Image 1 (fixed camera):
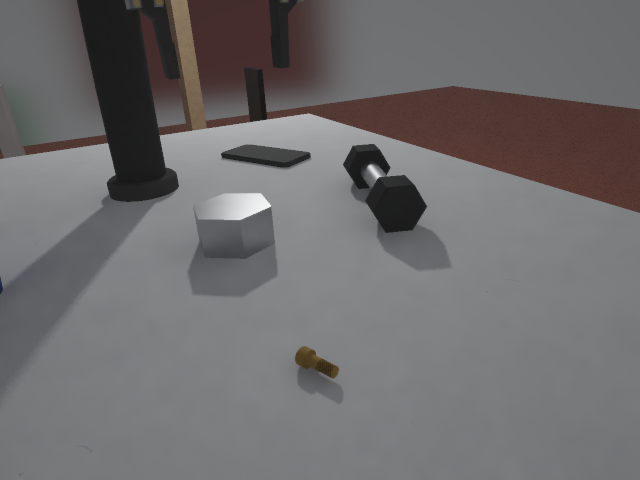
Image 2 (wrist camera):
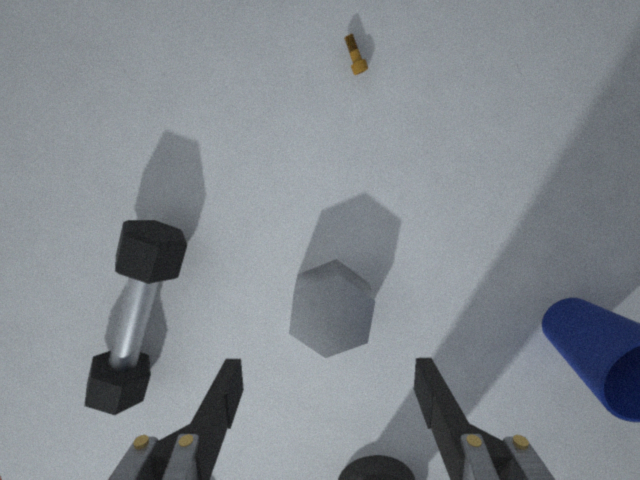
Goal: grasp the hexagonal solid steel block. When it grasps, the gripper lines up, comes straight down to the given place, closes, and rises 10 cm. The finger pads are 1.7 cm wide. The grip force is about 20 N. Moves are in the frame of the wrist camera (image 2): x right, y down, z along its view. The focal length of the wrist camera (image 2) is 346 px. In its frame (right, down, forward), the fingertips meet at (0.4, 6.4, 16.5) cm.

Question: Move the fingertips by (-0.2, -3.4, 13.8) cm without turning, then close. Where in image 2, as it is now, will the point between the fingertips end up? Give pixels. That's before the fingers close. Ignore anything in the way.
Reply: (322, 273)

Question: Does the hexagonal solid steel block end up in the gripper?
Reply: No
